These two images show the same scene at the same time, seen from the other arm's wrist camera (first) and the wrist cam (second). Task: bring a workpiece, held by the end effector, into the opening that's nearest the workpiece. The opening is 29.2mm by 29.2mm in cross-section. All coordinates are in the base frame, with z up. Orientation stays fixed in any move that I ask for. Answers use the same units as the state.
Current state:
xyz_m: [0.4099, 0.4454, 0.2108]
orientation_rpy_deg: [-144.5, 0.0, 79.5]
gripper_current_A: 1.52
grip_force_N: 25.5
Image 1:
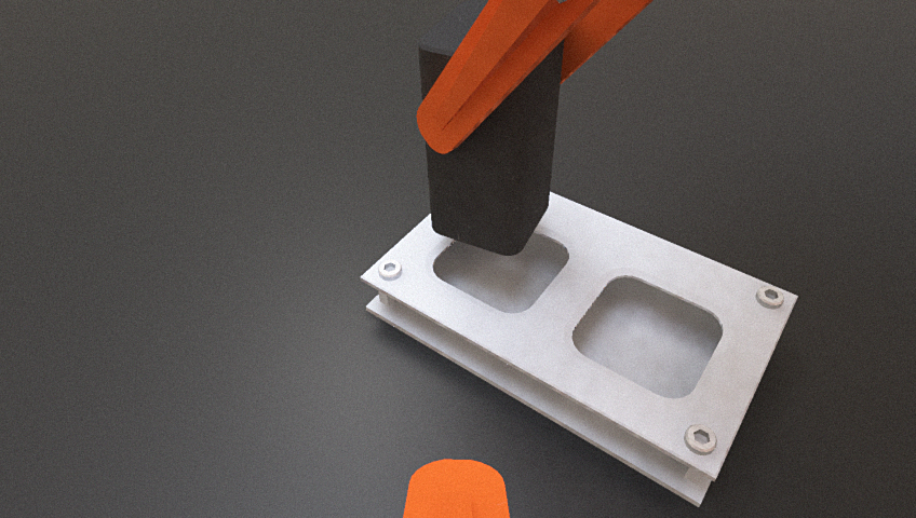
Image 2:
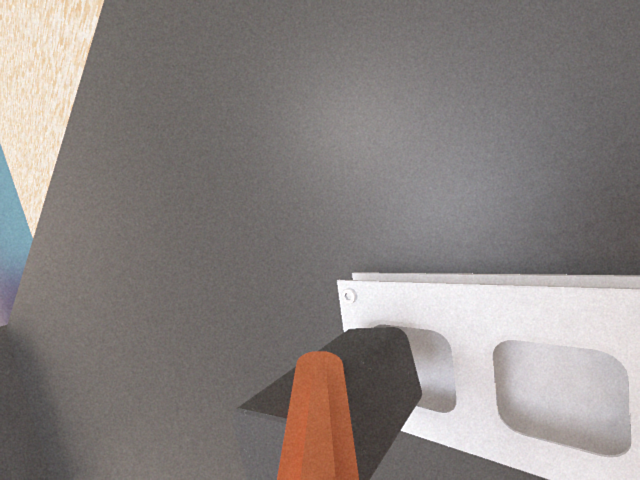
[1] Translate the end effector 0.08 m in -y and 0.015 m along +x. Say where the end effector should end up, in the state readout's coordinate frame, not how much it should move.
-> [0.4249, 0.3654, 0.2108]

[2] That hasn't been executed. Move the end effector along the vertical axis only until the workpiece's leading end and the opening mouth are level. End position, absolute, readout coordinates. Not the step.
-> [0.4099, 0.4454, 0.2031]
